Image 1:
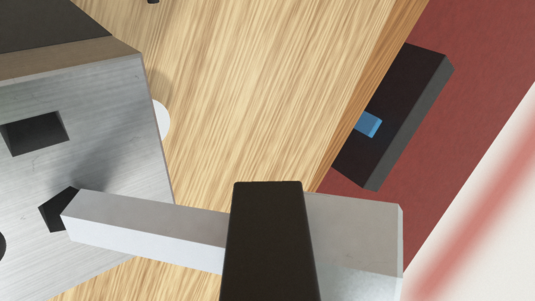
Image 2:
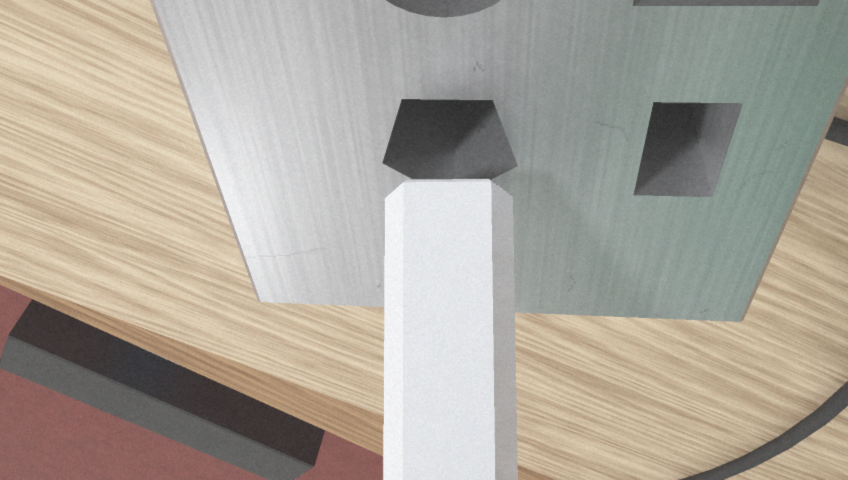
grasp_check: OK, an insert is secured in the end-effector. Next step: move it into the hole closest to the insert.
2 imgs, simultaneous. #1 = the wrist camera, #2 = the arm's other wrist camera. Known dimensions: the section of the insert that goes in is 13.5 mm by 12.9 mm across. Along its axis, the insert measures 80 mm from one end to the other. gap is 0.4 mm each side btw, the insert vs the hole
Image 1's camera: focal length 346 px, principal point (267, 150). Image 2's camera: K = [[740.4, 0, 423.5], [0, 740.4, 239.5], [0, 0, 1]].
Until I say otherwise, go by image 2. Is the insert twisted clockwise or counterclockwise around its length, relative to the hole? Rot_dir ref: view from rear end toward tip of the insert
Clockwise
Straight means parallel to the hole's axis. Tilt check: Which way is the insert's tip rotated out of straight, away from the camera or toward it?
The tip is rotated 34.3° toward the camera.
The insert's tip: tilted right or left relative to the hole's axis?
Left
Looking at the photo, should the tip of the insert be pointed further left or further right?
It should be pointed further right.
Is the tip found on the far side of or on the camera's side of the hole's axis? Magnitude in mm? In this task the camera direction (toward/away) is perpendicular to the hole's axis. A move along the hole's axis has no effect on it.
Far side, 2.4 mm
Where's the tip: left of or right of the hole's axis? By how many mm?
Right, 0.4 mm
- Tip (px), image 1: (81, 213)
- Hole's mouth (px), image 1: (69, 210)
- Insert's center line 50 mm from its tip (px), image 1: (256, 248)
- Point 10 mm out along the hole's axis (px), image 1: (77, 231)
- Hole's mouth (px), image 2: (448, 147)
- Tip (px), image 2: (448, 190)
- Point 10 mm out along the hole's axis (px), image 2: (441, 216)
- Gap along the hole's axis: 4.0 mm
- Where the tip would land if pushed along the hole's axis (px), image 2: (450, 164)
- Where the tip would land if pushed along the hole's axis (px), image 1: (78, 206)
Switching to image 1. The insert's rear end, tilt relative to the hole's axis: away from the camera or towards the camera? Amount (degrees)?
Towards, 3.6 degrees
